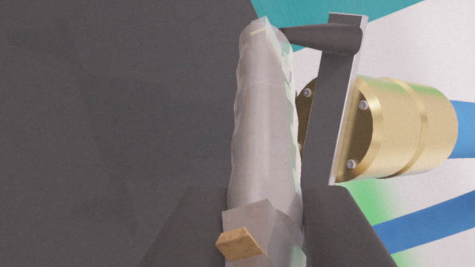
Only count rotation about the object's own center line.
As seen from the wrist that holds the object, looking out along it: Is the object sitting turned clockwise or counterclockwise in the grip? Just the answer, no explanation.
Counterclockwise
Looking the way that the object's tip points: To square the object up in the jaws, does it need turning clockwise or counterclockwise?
Clockwise
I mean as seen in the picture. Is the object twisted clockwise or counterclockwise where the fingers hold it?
Counterclockwise
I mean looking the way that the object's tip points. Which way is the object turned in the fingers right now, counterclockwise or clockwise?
Counterclockwise
